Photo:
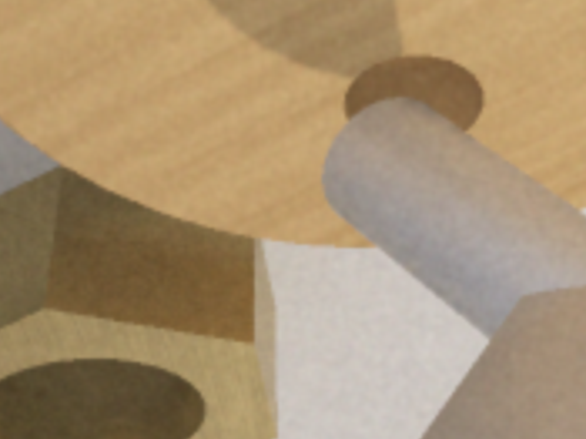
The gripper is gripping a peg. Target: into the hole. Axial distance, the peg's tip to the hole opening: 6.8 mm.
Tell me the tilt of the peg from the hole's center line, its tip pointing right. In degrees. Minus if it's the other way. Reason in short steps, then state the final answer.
Tip at (376, 154)
20 mm back along its center line: (498, 246)
If it were straight, that would be at (389, 321)
The difference has a component of 114.8 px right
At about 11.37 px/mm, that's 114.8 / 11.37 = 10.1 mm
Its tail end leans asin(10.1 / 20) = 30° that way, so its tip points left
Answer: -30
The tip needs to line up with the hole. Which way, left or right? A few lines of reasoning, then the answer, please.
Tip at (376, 154), hole at (415, 104)
Gap along the axis ≈ 6.8 mm
Pushed straight in, it lands at (373, 105)
Its miss has a component of 41.7 px left
Scale that way ≈ 9.99 px/mm
Offset = 41.7 / 9.99 = 4.2 mm
Answer: Right
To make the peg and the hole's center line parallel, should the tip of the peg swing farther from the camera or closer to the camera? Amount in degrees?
Closer, 16 deg
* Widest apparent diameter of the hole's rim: 140 px
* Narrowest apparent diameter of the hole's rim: 93 px
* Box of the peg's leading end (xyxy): [328, 105, 423, 203]
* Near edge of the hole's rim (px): (411, 55)
